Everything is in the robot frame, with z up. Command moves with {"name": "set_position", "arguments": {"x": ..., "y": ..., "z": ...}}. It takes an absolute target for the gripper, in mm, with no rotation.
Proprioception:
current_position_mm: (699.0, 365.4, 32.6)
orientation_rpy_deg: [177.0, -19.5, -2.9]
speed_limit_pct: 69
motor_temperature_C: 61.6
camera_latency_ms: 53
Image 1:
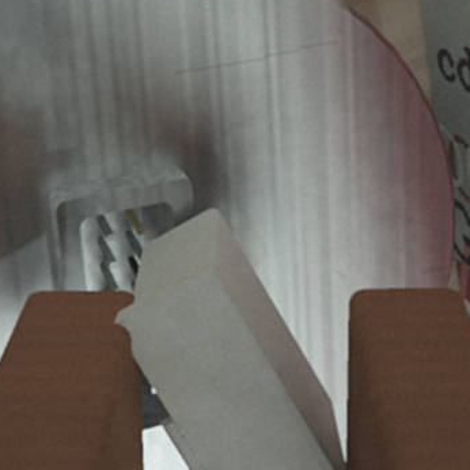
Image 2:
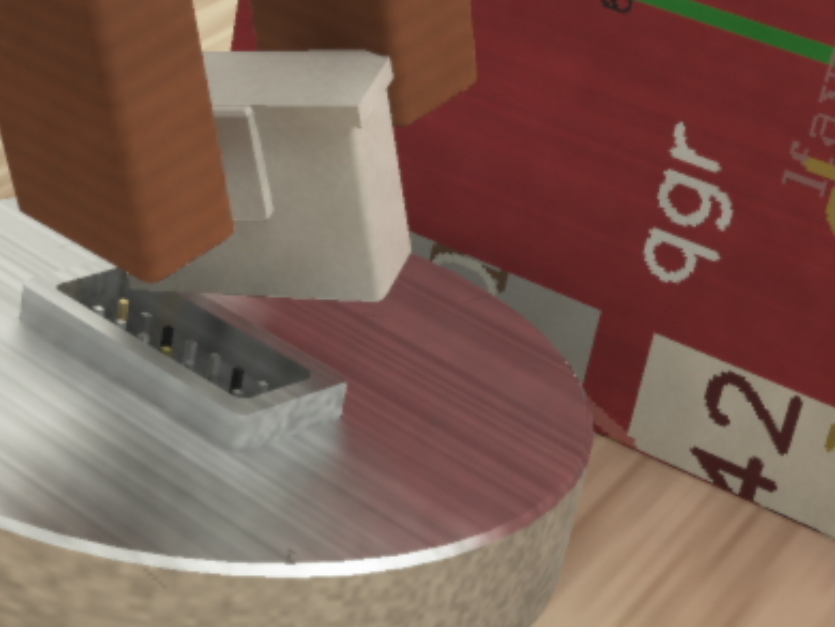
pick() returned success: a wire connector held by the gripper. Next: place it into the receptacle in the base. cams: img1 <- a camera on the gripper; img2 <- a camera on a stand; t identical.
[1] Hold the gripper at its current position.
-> {"name": "set_position", "arguments": {"x": 699.0, "y": 365.4, "z": 32.6}}
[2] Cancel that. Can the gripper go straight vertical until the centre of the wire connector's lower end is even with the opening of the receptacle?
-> {"name": "set_position", "arguments": {"x": 699.0, "y": 365.4, "z": 28.8}}
